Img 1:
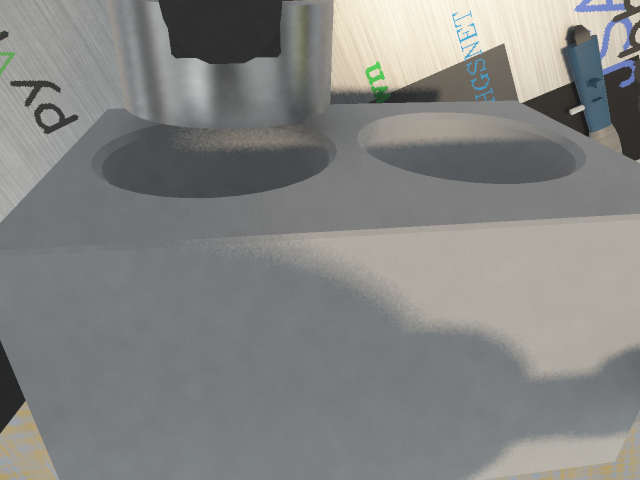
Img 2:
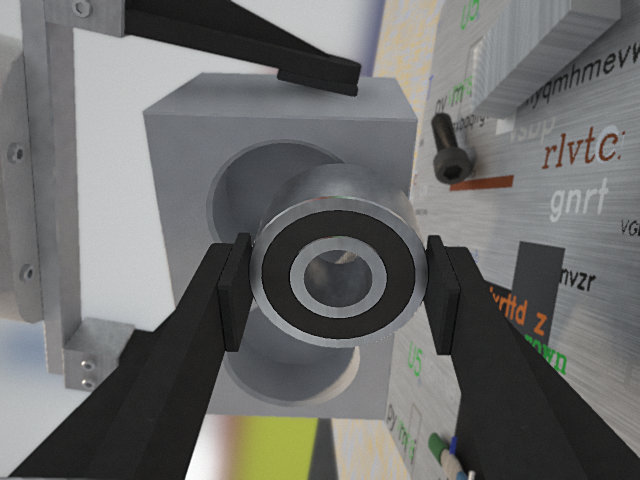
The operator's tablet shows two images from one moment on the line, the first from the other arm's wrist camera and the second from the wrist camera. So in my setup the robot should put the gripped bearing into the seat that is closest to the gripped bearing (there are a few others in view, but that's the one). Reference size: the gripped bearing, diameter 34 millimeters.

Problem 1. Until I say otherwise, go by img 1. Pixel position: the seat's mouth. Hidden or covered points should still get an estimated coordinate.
[219, 149]

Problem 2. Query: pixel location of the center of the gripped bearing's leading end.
[230, 99]

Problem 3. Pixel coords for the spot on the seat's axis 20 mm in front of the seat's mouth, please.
[204, 5]

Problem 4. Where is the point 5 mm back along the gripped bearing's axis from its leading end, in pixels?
[228, 68]

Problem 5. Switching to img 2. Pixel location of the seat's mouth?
[287, 219]

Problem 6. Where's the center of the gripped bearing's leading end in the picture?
[339, 238]

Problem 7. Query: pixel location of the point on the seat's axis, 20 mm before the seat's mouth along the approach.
[276, 265]

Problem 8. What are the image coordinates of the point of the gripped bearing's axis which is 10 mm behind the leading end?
[338, 262]

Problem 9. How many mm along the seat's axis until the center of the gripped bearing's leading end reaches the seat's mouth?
5 mm

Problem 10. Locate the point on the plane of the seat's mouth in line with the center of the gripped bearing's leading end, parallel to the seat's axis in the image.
[339, 228]

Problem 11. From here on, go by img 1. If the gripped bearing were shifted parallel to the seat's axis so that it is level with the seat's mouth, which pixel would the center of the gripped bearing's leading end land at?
[233, 127]

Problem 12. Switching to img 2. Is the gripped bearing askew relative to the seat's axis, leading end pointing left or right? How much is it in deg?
0°

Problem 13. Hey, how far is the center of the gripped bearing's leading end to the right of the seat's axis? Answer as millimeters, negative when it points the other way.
12

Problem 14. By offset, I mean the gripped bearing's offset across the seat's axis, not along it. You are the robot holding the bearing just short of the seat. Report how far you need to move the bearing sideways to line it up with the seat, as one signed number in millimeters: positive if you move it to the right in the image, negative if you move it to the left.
-12 mm

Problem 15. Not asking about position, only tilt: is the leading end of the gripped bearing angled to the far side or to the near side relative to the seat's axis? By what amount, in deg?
1° to the near side

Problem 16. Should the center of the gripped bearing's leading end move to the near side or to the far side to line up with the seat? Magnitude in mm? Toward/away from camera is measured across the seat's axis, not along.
1 mm to the near side

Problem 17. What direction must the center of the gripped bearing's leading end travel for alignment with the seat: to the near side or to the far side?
near side

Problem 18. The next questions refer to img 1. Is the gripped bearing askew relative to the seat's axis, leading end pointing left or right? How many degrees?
1° left

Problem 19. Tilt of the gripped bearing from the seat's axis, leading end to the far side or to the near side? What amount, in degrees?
1° to the far side

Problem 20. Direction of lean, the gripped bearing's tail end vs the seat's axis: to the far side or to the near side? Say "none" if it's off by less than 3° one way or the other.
none
